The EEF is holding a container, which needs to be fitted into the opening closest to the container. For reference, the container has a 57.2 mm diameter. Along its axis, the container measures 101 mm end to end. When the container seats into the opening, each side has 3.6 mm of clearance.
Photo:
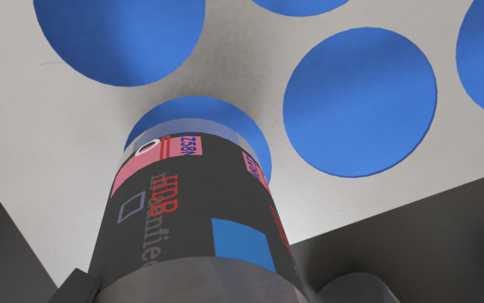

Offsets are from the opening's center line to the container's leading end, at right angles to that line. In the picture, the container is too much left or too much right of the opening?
Too much left
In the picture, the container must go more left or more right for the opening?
More right
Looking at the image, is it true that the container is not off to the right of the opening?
Yes
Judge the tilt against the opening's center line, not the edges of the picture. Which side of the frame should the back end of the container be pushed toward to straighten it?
Left
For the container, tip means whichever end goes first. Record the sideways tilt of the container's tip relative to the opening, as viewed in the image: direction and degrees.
Left, 5.8°
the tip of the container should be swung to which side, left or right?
right
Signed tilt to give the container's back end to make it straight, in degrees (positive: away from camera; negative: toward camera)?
-3.0°
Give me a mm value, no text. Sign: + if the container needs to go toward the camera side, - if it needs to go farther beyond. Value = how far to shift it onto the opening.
-1
